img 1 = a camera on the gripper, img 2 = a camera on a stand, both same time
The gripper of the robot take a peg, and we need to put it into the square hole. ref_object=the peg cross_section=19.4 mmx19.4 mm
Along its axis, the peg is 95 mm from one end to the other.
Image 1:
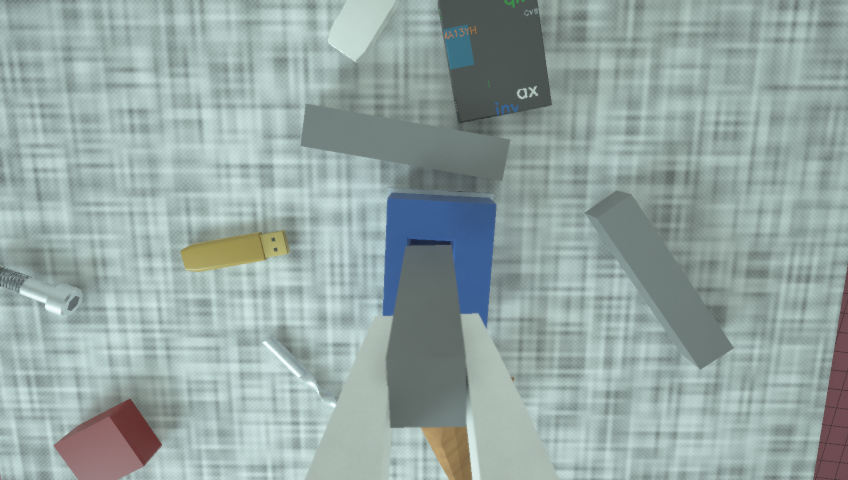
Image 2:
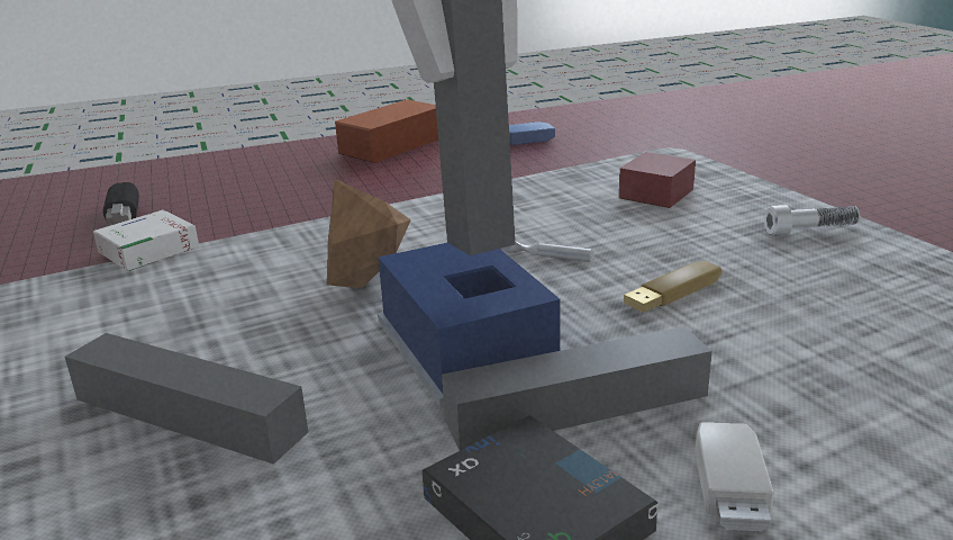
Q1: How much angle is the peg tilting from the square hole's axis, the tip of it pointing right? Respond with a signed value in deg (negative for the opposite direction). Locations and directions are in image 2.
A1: +2
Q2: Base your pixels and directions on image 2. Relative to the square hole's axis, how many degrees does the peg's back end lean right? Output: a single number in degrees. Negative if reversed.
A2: -2
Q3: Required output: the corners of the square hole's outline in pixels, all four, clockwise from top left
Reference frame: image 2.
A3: [445, 276], [491, 266], [513, 286], [465, 297]
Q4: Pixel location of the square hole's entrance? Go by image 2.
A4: [479, 281]
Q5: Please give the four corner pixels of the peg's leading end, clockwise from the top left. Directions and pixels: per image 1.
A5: [405, 245], [451, 244], [452, 288], [407, 288]
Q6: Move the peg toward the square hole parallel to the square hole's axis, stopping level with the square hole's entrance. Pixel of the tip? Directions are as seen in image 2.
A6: [482, 282]
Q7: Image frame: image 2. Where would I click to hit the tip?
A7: [480, 243]
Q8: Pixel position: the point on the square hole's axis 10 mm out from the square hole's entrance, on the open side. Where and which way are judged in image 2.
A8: [478, 258]
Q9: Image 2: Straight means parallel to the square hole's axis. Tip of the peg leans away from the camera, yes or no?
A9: No
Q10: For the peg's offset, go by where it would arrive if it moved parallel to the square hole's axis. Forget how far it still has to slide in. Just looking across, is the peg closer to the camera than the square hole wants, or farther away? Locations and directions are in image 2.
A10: closer
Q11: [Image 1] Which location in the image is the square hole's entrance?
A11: [430, 262]
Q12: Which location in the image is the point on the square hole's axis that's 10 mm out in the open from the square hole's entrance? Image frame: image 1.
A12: [430, 267]
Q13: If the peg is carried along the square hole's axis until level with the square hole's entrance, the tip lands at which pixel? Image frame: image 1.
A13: [429, 258]
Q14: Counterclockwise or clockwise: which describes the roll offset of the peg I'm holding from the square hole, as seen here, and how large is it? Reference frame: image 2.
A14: Counterclockwise, 4°.
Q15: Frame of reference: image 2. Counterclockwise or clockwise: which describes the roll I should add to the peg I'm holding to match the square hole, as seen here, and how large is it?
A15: Clockwise, 4°.
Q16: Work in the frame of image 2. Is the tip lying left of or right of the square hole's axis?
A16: right
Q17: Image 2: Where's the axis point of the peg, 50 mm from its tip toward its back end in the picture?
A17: [471, 113]
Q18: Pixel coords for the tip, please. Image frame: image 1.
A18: [429, 267]
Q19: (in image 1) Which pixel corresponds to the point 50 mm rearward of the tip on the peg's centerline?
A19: [428, 316]
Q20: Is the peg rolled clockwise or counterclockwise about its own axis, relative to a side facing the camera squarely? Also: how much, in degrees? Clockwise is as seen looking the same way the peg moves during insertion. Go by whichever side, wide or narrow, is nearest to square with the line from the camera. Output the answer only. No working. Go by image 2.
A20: counterclockwise, 27°
